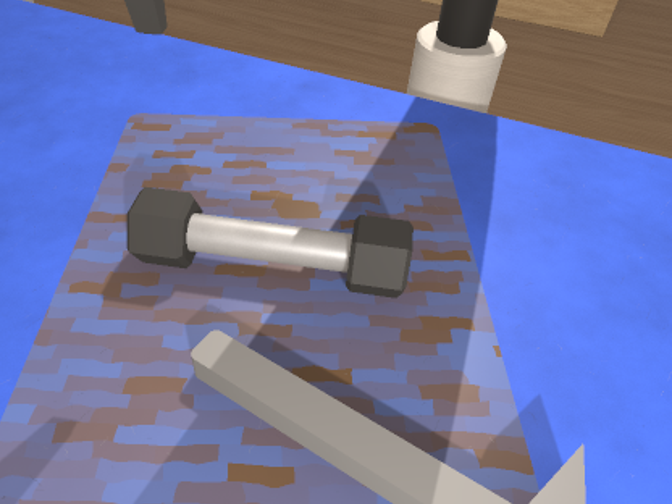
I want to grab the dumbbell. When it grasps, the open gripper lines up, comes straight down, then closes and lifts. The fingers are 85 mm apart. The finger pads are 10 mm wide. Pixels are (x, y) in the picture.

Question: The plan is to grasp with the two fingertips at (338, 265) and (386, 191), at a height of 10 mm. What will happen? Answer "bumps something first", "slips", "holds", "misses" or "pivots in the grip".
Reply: bumps something first
